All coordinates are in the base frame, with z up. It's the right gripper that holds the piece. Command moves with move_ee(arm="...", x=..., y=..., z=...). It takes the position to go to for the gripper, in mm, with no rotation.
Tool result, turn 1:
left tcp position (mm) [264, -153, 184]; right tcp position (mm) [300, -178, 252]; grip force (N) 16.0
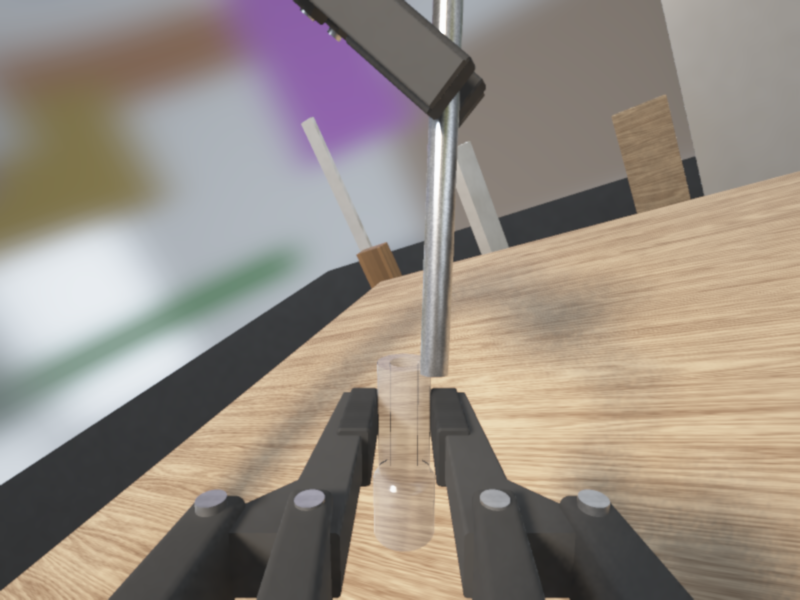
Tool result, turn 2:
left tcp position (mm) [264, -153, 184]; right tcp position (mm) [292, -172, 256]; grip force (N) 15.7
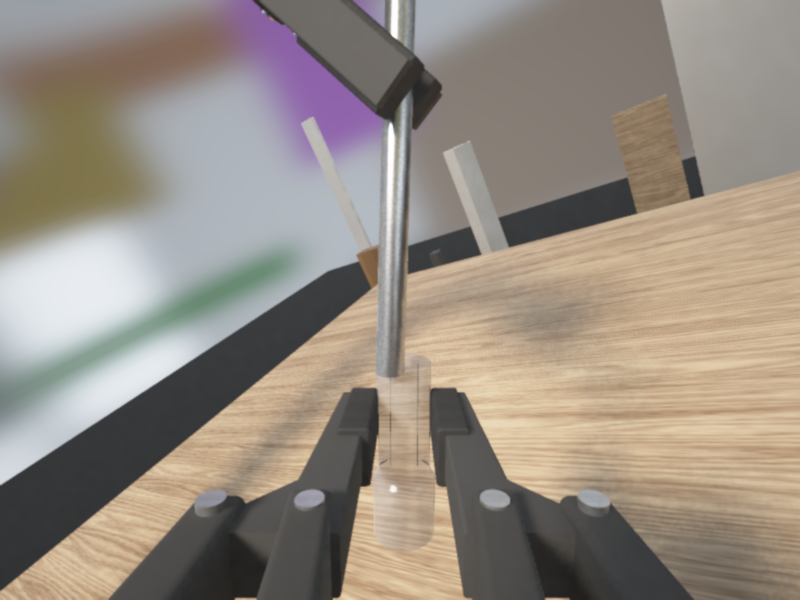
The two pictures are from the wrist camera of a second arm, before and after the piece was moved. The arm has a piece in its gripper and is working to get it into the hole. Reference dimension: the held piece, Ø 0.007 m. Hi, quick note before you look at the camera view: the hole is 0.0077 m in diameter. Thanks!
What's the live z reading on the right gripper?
256
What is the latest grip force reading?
15.7 N
